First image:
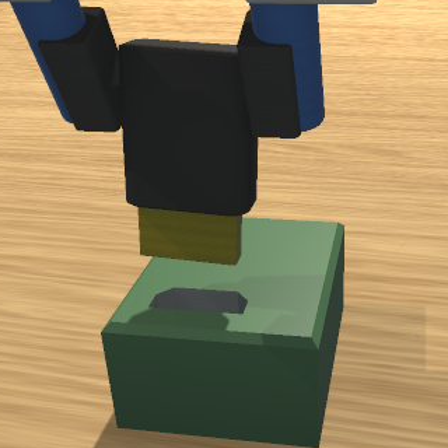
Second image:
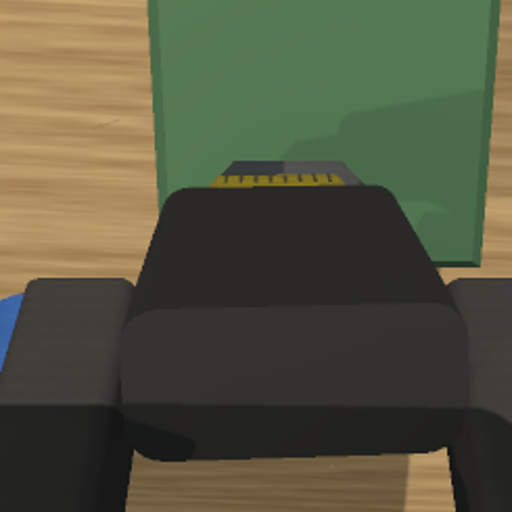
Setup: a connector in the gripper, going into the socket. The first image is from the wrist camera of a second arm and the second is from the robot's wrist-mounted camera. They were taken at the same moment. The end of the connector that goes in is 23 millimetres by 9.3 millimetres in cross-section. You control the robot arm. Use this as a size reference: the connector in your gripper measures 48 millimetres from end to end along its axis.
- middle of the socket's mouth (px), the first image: [200, 299]
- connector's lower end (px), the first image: [193, 252]
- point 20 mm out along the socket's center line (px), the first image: [193, 226]
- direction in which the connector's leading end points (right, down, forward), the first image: [-0.04, 0.92, 0.40]
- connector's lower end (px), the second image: [277, 207]
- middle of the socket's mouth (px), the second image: [288, 191]
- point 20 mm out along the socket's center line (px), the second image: [286, 244]
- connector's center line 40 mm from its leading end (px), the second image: [291, 338]
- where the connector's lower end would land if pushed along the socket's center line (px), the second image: [279, 178]
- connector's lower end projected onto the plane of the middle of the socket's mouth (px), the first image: [197, 295]

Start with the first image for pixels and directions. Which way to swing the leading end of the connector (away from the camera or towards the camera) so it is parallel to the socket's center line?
away

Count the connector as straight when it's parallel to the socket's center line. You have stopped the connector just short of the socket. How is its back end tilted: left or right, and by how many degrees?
Right, 4°

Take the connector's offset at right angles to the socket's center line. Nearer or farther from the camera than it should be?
farther

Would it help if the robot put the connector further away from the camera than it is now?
No

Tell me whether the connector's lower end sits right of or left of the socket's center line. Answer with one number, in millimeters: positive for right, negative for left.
-0.6
